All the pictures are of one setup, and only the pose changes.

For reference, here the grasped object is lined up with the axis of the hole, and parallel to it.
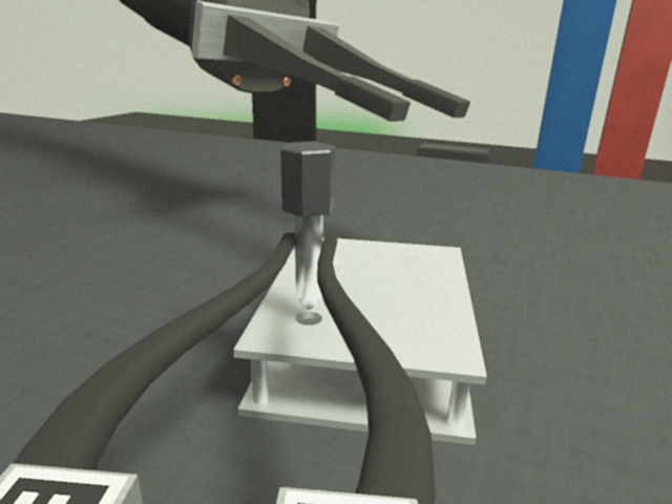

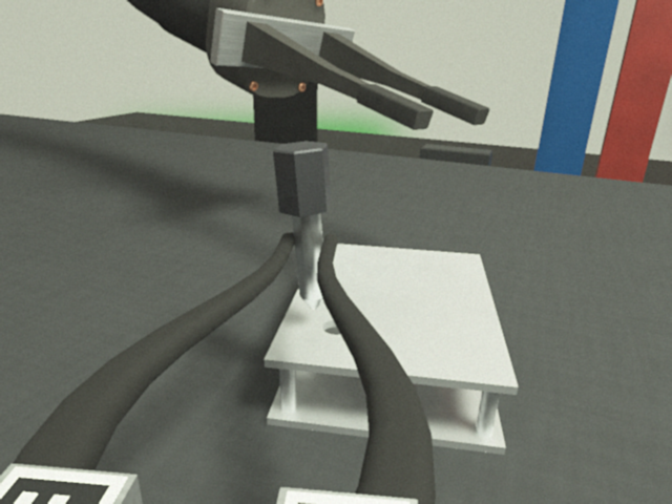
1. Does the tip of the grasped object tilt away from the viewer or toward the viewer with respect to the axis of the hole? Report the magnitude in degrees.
1 degree toward
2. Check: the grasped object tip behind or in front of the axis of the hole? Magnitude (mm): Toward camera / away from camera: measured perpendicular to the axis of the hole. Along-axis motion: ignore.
0.6 mm behind
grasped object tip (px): [314, 308]
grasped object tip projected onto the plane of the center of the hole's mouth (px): [314, 326]

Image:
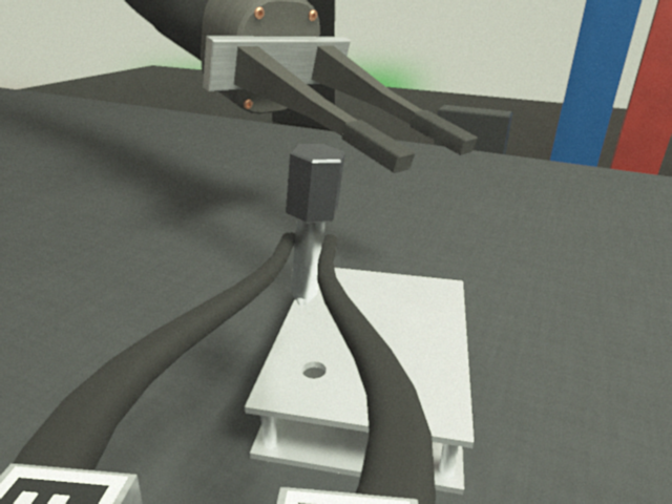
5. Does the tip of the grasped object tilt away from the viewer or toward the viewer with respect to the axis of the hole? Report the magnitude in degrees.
1 degree away
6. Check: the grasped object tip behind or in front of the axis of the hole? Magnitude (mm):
1.0 mm behind
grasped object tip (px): [302, 304]
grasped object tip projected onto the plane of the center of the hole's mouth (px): [304, 368]
